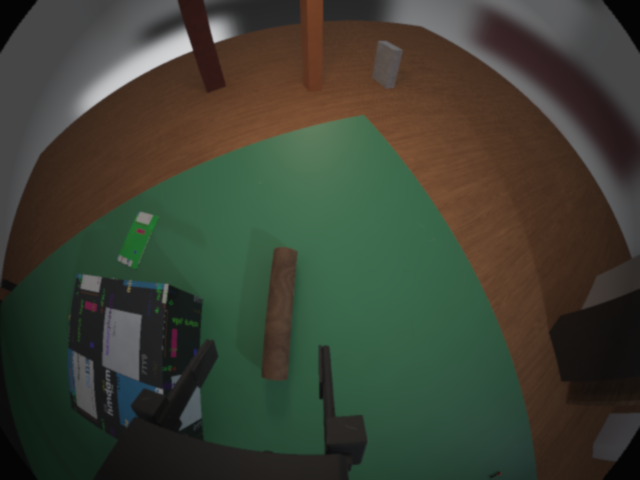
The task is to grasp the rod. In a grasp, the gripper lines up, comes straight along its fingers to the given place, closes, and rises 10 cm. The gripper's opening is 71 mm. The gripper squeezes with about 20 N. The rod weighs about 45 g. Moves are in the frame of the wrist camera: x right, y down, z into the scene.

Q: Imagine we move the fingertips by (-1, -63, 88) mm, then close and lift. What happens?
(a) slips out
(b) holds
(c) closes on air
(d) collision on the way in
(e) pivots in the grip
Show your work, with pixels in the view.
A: Open fingertips: (247, 251) and (317, 250)
Their height above the table: 38 mm
Way in: clear.
Between the pads: nothing. They close 9 mm short of it.
Answer: c

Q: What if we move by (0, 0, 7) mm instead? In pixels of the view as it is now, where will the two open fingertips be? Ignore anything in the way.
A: (220, 344) and (318, 349)

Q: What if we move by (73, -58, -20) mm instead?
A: (321, 273) and (444, 267)

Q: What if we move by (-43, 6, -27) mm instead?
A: (148, 360) and (243, 379)

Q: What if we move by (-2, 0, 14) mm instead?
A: (220, 340) and (315, 344)
